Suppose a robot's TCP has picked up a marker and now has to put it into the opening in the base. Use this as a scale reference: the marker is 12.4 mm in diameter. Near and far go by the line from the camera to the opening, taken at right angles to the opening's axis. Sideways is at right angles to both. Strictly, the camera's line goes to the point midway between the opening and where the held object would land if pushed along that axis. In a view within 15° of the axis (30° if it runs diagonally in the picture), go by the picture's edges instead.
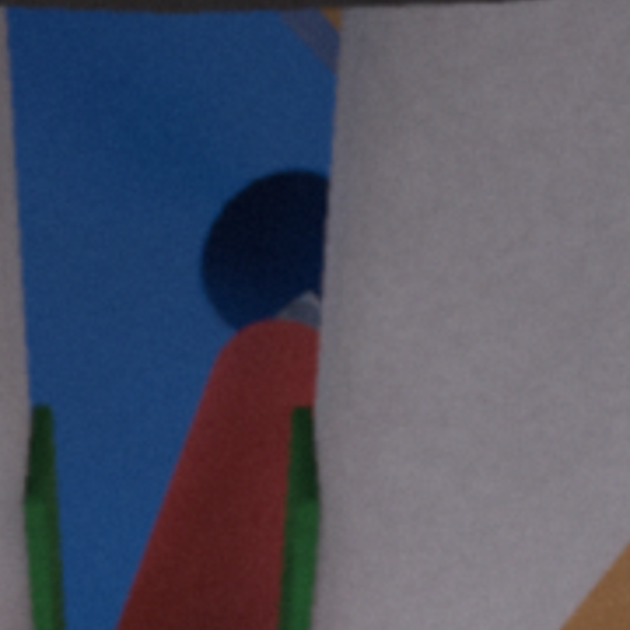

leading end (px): (309, 299)
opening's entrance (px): (285, 260)
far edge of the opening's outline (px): (320, 326)
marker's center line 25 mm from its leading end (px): (270, 427)
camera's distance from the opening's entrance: 17.7 cm
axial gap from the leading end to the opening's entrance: 7.6 mm
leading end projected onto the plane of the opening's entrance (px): (288, 260)

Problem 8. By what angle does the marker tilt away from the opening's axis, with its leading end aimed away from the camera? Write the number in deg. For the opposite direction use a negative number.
+16

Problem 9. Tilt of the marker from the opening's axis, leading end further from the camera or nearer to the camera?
further

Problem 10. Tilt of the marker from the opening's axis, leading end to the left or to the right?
right

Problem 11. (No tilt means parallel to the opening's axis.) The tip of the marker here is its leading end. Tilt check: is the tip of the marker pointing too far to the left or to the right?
right
